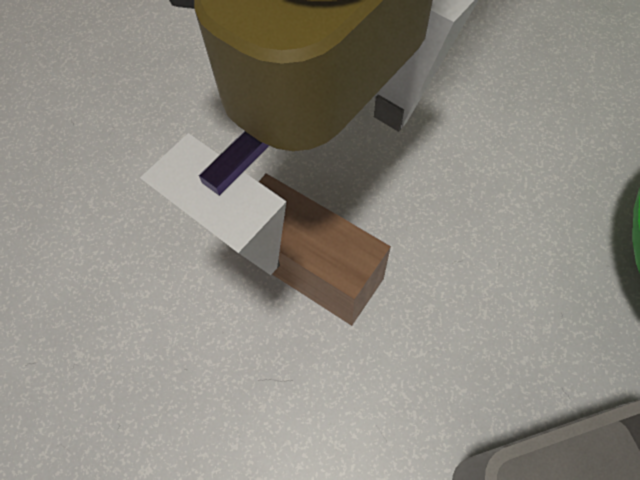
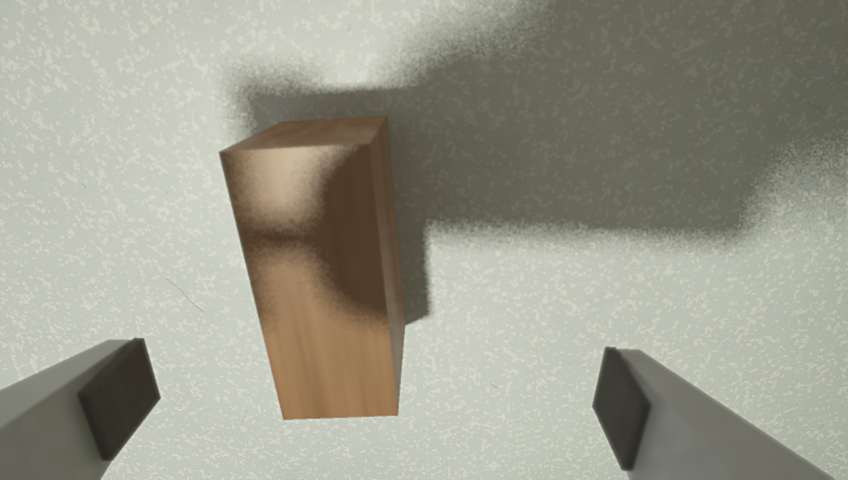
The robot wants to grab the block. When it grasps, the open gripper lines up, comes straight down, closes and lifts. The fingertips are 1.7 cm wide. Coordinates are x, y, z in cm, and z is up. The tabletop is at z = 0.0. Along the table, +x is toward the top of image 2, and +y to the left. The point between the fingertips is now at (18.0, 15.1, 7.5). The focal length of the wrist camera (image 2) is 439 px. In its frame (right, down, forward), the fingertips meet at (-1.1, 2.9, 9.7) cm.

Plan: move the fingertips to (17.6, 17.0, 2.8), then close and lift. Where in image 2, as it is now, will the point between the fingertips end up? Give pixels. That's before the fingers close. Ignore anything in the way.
(333, 283)

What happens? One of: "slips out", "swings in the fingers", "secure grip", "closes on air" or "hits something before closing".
secure grip

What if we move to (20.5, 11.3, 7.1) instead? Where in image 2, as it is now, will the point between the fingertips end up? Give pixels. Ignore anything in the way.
(557, 264)
